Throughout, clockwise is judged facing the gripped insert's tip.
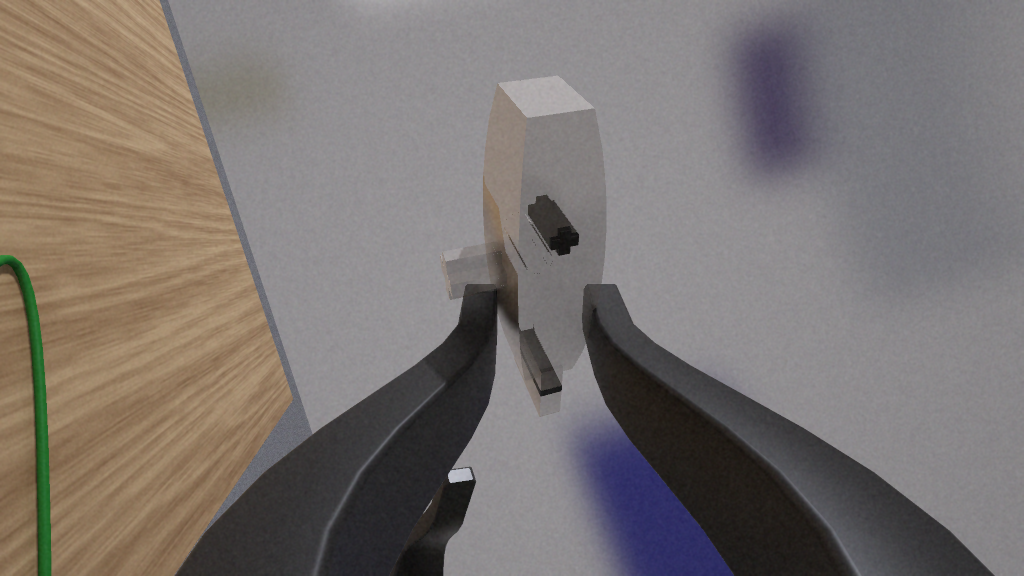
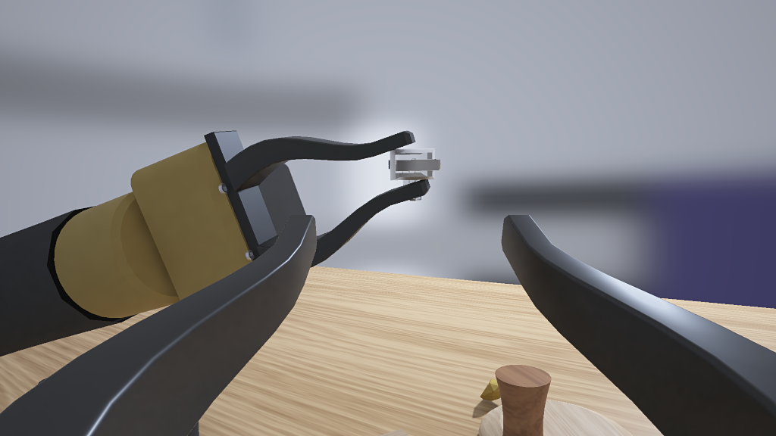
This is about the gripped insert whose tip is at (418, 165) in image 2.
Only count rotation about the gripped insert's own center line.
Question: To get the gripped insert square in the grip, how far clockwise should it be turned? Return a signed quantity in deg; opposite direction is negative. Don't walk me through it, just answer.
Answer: -18
